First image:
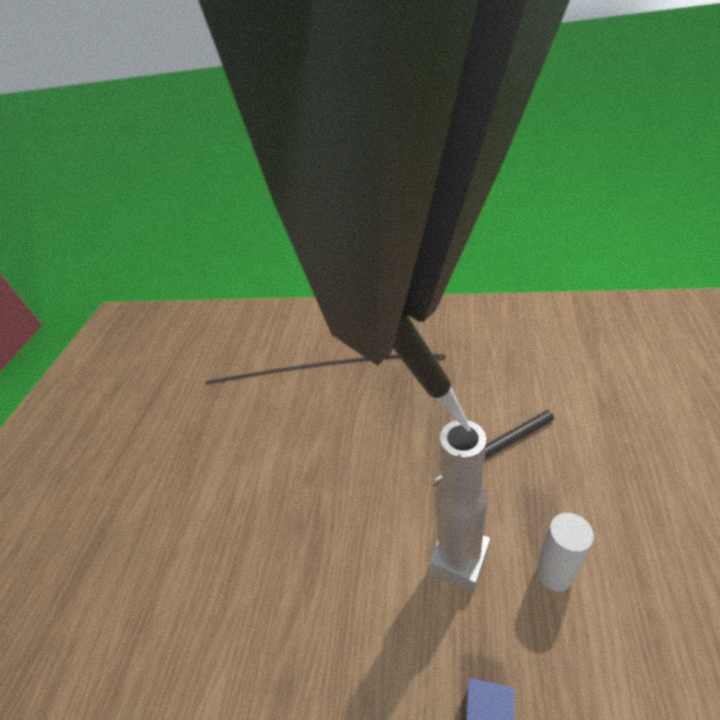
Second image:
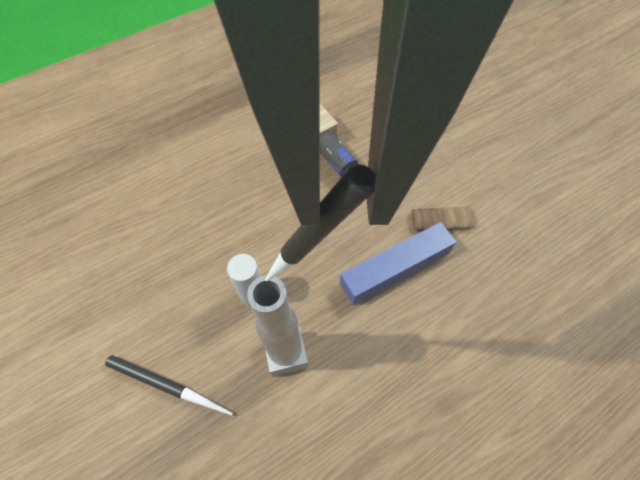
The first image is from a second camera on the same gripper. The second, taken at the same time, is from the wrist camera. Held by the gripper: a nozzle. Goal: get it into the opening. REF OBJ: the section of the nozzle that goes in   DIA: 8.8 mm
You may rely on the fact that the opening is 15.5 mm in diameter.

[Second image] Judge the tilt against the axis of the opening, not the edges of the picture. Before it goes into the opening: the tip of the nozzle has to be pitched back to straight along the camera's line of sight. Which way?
Toward the lens

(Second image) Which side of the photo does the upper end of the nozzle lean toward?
The right.

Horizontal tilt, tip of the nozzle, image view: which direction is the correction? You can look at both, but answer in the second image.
Right

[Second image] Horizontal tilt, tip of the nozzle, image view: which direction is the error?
Left

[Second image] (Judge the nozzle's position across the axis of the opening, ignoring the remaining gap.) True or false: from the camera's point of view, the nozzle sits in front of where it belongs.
False

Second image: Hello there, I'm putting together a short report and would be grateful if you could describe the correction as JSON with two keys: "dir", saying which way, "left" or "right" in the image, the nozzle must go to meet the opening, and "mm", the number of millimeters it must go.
{"dir": "left", "mm": 2.3}

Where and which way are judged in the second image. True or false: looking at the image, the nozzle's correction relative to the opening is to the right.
False

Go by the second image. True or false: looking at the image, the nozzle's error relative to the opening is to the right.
True
